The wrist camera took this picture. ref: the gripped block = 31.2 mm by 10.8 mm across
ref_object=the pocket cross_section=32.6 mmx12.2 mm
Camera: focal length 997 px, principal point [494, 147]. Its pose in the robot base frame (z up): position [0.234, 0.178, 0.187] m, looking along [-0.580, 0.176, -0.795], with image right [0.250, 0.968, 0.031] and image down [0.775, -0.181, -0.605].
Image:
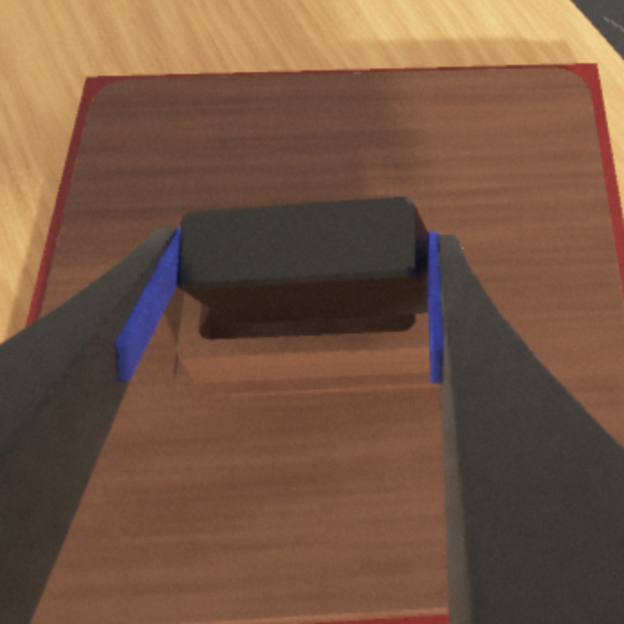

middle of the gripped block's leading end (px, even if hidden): [333, 284]
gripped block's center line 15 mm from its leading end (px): [308, 256]
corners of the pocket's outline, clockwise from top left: [206, 269], [414, 260], [416, 330], [196, 340]
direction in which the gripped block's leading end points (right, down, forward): [0.08, 0.38, 0.92]
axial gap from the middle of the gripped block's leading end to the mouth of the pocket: 5.2 mm
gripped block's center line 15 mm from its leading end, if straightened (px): [322, 230]
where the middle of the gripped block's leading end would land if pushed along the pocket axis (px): [336, 301]

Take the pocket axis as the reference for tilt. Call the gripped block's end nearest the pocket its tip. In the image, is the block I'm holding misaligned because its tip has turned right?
Yes

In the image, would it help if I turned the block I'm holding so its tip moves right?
No

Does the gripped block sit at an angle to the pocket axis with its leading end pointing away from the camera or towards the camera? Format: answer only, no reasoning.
away

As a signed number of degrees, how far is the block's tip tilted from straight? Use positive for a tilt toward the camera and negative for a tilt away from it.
-13°

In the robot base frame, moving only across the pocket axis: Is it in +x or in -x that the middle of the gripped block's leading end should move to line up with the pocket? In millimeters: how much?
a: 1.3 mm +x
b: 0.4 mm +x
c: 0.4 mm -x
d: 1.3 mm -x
d

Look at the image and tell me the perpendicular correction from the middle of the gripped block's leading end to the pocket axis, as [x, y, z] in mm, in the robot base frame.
[-1.3, -4.1, 0.0]

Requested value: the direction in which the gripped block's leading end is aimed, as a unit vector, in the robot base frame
[-0.22, 0.17, -0.96]

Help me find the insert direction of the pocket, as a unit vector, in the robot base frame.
[0.00, 0.00, -1.00]

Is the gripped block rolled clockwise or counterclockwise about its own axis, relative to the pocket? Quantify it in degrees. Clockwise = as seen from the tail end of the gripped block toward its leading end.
2° clockwise

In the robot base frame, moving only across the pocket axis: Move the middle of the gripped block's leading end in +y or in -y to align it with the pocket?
-y

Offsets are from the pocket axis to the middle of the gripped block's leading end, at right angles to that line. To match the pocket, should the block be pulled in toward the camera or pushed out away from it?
Pushed out

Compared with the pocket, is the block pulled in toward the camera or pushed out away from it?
Pulled in
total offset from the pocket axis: 4.2 mm
